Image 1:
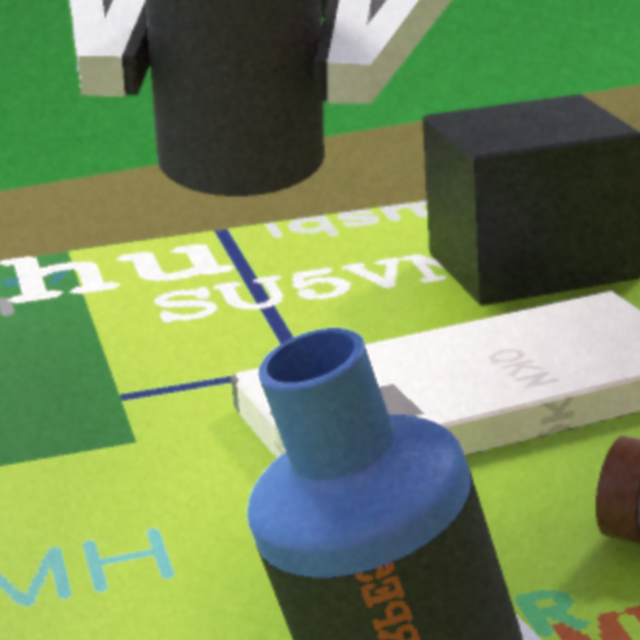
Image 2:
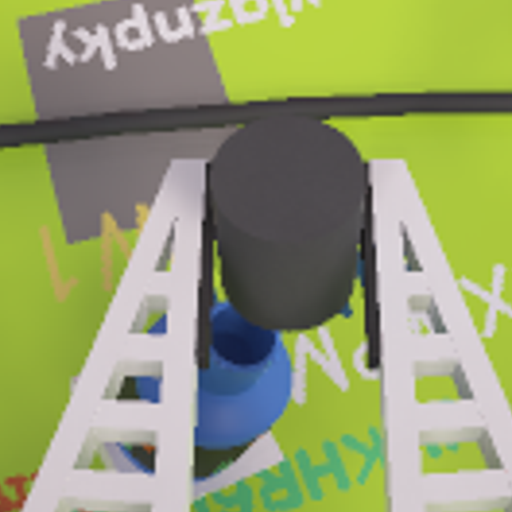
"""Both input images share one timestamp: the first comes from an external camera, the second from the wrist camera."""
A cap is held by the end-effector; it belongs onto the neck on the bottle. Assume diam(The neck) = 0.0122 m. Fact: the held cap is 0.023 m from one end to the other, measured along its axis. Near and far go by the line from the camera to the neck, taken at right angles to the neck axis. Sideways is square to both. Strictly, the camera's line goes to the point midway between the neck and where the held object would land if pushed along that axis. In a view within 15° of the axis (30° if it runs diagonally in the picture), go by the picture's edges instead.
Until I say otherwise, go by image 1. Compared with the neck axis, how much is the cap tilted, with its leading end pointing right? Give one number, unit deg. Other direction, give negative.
-15
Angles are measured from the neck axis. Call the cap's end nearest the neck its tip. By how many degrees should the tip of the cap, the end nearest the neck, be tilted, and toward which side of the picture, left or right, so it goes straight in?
15° to the right
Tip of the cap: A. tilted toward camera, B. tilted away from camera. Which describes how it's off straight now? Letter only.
B
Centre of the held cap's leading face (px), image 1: (241, 158)
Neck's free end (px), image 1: (310, 356)
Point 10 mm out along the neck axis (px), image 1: (282, 279)
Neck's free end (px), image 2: (242, 335)
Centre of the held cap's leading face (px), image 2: (288, 274)
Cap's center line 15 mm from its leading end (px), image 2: (288, 215)
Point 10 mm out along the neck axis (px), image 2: (259, 311)
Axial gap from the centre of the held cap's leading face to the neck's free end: 24.4 mm
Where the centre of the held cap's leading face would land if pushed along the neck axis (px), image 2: (242, 339)
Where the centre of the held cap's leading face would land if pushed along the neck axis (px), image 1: (310, 354)
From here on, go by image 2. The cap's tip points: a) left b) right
b
